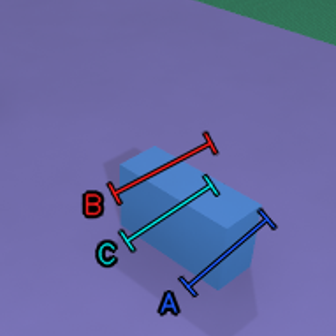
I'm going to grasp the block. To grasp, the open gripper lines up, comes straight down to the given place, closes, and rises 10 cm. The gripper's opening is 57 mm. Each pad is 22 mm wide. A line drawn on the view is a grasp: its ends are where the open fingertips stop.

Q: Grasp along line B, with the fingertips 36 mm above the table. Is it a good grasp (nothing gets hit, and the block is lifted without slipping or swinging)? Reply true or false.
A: false
